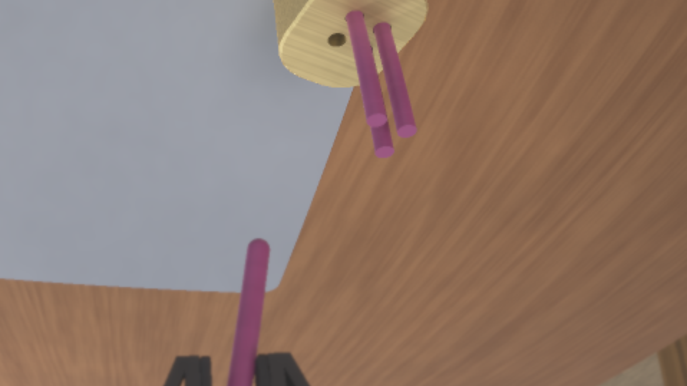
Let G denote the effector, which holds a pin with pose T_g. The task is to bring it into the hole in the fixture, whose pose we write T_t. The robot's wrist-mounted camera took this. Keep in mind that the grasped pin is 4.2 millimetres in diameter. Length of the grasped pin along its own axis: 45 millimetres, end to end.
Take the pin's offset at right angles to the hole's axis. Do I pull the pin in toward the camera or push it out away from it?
Push it out away from the camera, 5 mm.
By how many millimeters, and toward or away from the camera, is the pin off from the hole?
5 mm toward the camera.
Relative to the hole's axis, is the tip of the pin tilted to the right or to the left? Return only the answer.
right
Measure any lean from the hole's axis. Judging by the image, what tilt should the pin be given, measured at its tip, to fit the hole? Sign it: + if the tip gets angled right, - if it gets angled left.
-8°
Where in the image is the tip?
[259, 239]
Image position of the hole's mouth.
[337, 40]
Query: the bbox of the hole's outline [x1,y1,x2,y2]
[327, 33, 346, 46]
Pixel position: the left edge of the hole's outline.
[327, 41]
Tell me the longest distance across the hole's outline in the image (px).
19 px
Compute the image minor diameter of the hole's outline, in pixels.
14 px
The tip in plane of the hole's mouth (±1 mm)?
no
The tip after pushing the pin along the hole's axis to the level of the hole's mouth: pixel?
[250, 33]
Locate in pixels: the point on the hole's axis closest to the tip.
[369, 244]
